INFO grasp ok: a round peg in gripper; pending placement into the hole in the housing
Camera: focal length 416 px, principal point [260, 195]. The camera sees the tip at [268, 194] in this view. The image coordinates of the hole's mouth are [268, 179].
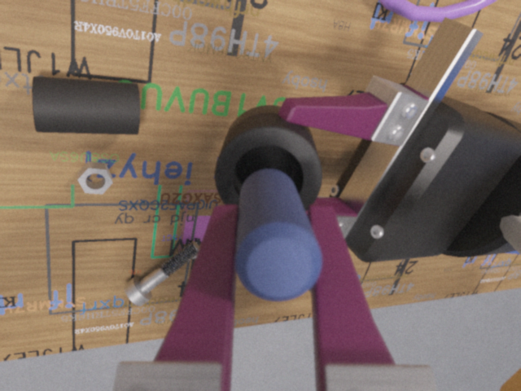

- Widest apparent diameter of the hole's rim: 71 px
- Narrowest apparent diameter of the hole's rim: 65 px
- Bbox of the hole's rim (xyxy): [233, 145, 303, 210]
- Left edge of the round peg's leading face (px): [247, 194]
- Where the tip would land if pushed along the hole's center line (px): [268, 190]
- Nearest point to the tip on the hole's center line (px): [268, 182]

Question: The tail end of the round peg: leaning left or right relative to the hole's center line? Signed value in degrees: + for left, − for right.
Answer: -3.0

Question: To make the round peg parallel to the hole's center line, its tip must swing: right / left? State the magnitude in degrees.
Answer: Right, 3.0 degrees

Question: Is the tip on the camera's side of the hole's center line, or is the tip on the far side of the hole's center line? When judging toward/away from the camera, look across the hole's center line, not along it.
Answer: Far side

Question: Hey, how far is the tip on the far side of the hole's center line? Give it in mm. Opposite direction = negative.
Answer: 3.5

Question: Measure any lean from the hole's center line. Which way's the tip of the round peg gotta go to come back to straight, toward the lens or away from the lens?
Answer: Toward

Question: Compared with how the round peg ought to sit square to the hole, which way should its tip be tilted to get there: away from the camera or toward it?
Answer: Toward it
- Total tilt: 8.7 degrees
